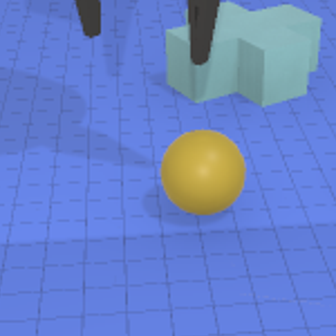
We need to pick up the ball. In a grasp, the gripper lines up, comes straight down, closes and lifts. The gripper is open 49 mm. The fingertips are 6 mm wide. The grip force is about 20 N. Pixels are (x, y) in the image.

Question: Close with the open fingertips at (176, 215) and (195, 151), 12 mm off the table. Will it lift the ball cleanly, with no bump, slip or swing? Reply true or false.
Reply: true
